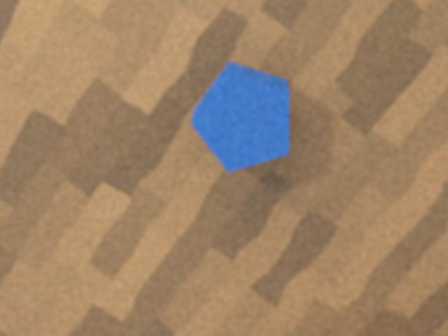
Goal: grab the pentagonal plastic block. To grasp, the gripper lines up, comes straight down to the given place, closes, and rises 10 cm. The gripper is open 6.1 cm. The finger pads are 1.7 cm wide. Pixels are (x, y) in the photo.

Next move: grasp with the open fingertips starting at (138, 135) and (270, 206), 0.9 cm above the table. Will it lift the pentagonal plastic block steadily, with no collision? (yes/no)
no
